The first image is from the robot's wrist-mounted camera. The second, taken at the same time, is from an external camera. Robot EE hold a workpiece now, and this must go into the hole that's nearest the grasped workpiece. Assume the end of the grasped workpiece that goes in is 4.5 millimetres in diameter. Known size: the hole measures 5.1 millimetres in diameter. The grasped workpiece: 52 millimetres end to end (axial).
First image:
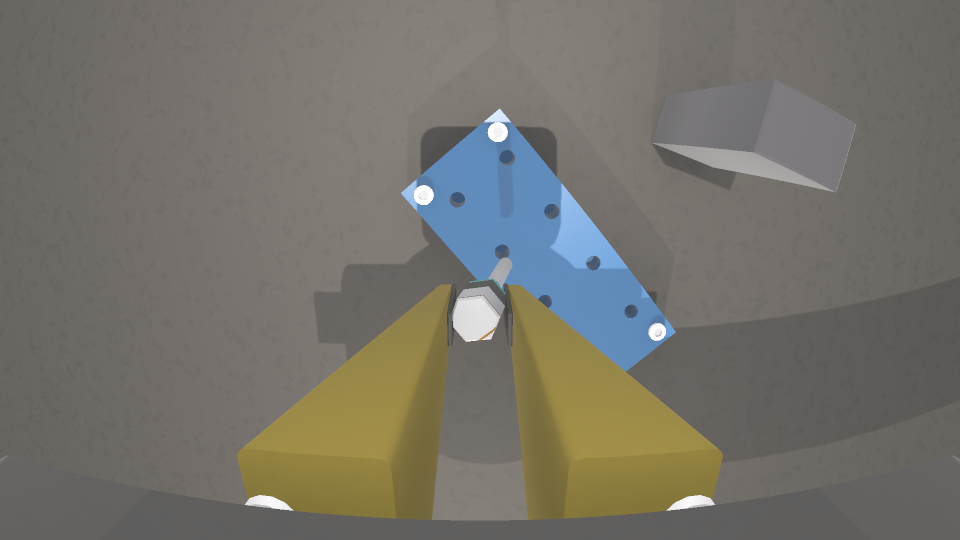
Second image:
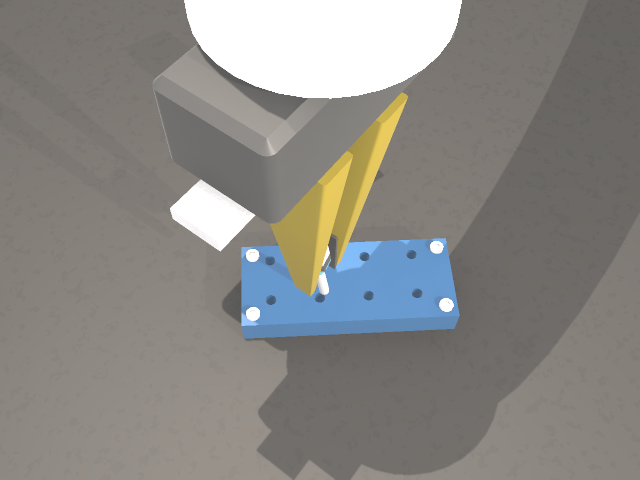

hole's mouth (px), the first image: (502, 252)
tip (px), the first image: (505, 264)
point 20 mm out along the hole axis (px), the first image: (504, 266)
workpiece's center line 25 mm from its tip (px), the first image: (492, 286)
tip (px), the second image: (324, 290)
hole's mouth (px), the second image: (319, 297)
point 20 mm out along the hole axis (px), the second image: (320, 277)
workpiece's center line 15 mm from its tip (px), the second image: (321, 279)
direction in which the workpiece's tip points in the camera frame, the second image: [0.11, 0.39, 0.91]
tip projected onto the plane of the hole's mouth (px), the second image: (324, 299)
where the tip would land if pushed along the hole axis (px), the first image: (504, 257)
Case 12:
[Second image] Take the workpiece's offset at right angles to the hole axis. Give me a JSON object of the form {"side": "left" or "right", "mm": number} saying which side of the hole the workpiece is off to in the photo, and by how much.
{"side": "right", "mm": 2.0}
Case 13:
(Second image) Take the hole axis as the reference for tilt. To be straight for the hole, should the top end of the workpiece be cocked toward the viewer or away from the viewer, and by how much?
Away from the viewer, 9°
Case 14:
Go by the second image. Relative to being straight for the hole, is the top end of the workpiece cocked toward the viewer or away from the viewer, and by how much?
Toward the viewer, 9°
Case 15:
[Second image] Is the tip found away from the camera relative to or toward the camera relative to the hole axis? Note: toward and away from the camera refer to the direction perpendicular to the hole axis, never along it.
toward
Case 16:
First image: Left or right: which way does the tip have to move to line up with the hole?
left
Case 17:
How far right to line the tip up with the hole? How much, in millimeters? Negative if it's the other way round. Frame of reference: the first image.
-0.7
